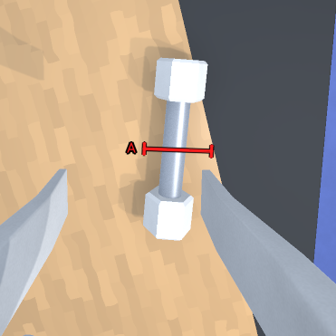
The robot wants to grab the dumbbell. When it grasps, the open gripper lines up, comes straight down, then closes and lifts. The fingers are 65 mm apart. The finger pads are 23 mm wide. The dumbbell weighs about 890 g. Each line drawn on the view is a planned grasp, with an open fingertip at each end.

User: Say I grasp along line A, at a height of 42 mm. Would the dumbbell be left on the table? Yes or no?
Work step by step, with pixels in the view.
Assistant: Open fingertips: [144, 148] and [211, 151]
Way in: clear.
Between the pads: nothing. They close 8 mm short of it.
Answer: Yes
